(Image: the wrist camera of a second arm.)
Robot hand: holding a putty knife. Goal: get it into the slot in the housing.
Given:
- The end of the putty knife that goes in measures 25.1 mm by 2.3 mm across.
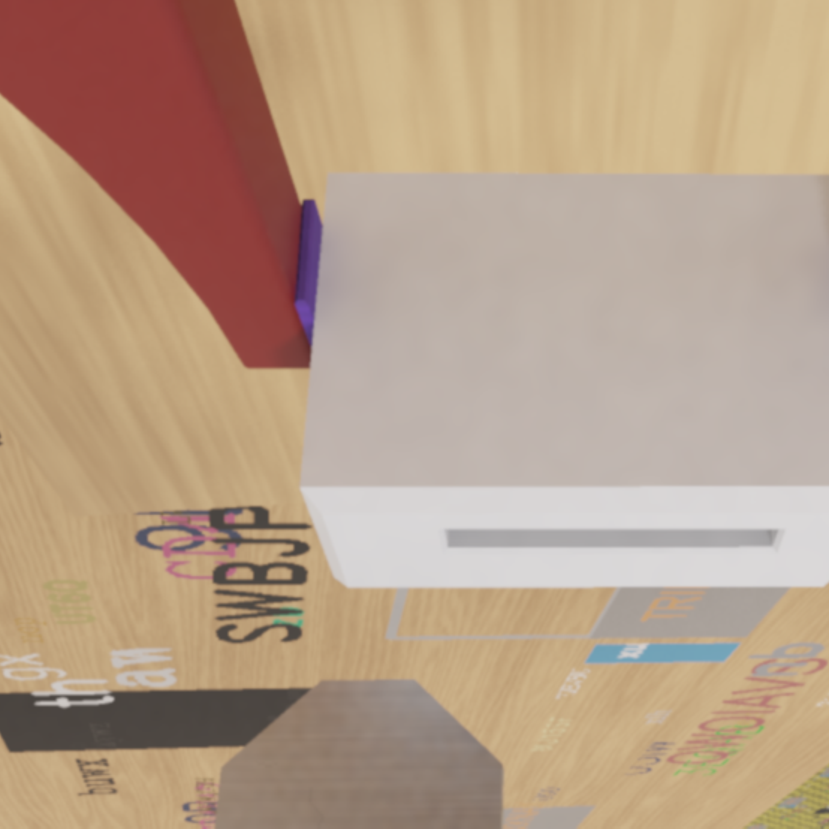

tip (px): [368, 681]
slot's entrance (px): [611, 541]
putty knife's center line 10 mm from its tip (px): [362, 791]
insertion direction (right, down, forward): [-0.01, -0.89, 0.46]
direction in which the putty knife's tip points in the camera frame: [-0.01, -0.89, 0.46]
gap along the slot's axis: 0.62 cm
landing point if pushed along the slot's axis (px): [372, 617]
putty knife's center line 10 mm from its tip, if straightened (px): [362, 791]
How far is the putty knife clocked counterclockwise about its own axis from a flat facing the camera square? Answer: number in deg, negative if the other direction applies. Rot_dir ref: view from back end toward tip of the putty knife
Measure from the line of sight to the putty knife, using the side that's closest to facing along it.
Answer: 9
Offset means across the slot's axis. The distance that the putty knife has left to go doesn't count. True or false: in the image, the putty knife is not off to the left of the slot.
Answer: False
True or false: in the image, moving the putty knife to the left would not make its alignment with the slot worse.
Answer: False
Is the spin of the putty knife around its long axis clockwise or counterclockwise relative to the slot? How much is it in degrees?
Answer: counterclockwise, 2°
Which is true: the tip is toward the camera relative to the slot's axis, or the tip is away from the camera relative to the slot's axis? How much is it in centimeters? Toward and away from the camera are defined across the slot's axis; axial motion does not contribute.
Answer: away, 2.01 cm
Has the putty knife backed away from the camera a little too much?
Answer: Yes
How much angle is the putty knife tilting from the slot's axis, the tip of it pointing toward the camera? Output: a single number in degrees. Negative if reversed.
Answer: 0
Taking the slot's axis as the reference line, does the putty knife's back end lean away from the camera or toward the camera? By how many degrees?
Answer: 0°
